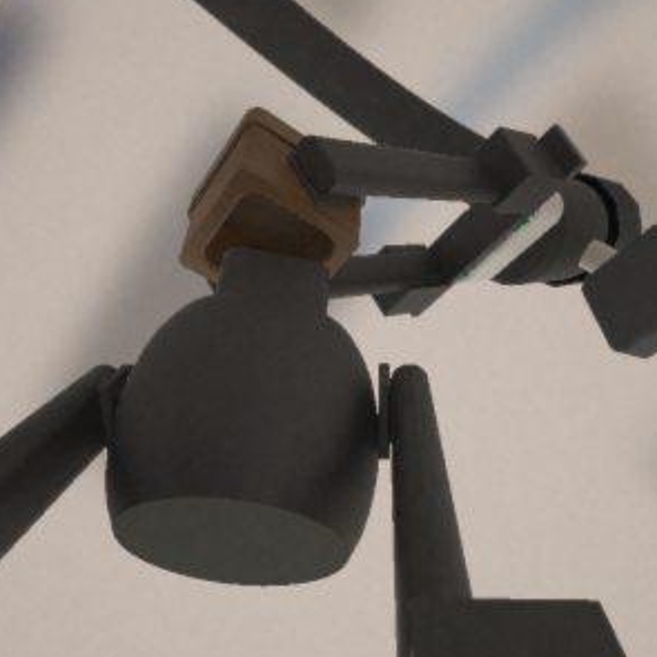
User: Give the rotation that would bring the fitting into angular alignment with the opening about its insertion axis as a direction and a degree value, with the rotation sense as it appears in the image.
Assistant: clockwise 24 deg
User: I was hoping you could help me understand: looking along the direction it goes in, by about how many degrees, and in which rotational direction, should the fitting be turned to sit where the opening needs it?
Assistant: 24° clockwise
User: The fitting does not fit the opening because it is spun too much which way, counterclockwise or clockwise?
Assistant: counterclockwise
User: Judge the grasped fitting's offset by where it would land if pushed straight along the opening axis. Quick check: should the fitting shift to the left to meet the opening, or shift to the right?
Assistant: It should shift to the left.
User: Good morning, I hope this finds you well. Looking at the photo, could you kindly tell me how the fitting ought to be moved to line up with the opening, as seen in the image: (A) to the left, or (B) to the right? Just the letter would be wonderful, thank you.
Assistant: A
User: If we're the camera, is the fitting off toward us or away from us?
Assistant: away from us
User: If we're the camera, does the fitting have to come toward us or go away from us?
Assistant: toward us
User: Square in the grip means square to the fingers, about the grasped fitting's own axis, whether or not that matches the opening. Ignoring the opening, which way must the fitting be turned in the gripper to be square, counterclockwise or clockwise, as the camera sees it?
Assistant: It must be turned counterclockwise in the gripper.
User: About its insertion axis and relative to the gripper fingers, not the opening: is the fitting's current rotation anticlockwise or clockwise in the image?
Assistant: clockwise
